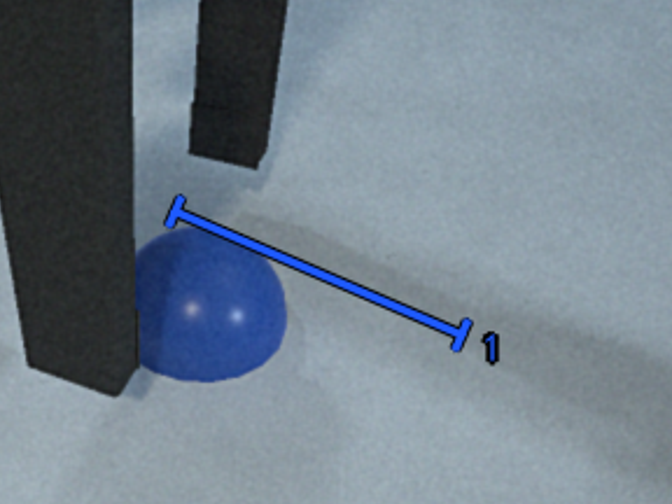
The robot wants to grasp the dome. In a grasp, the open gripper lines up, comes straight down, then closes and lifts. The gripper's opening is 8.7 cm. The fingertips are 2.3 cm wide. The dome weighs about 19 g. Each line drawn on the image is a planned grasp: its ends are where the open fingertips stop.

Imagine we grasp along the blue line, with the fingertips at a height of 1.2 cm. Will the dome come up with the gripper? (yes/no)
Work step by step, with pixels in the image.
Open fingertips: (175, 211) and (461, 335)
Way in: clear.
The fingers overlap it by 1.0 cm from their tips.
They only catch its edge, so the first finger pushes it aside.
Answer: no
